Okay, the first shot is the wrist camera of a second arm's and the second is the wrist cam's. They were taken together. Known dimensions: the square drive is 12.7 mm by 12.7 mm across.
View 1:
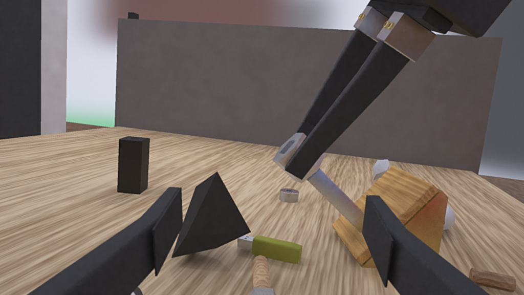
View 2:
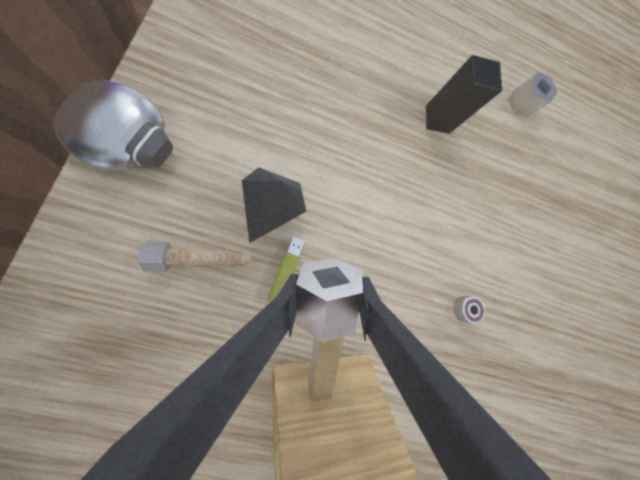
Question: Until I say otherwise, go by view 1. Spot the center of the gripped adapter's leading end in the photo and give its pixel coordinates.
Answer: x=309, y=168
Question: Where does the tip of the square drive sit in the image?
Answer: x=312, y=173
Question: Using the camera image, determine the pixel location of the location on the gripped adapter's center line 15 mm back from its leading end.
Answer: x=295, y=154
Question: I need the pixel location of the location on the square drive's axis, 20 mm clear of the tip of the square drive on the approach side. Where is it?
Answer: x=293, y=154
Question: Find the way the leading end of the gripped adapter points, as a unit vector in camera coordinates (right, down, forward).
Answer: [0.72, 0.67, 0.20]
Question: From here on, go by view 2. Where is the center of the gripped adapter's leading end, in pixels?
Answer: x=326, y=316
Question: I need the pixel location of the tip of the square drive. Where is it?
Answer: x=331, y=321
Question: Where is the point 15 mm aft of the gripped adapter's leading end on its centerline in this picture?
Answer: x=329, y=292
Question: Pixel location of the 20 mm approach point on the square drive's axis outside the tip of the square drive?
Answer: x=336, y=290
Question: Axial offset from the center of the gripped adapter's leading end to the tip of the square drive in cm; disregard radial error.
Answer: 0.49 cm
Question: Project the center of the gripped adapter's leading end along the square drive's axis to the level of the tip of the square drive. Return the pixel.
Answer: x=325, y=323
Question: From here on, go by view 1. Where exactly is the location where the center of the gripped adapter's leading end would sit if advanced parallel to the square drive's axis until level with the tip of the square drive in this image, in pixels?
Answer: x=314, y=172
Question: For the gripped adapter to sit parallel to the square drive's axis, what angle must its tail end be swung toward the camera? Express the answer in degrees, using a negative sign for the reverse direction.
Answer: -2
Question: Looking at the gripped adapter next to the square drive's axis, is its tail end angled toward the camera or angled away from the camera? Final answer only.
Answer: Toward
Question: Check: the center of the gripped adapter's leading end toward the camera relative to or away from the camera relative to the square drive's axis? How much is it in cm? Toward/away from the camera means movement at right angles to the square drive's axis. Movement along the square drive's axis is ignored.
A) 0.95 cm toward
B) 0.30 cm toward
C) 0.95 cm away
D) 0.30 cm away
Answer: B
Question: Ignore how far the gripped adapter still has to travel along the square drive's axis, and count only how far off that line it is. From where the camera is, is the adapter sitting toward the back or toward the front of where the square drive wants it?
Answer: front
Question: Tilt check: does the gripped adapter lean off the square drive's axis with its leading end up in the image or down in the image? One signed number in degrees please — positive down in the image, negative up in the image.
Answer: -1
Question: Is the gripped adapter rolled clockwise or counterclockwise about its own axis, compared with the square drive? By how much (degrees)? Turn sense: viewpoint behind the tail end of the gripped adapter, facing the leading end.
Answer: 11° counterclockwise
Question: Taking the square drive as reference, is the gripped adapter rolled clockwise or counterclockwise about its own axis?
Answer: Counterclockwise
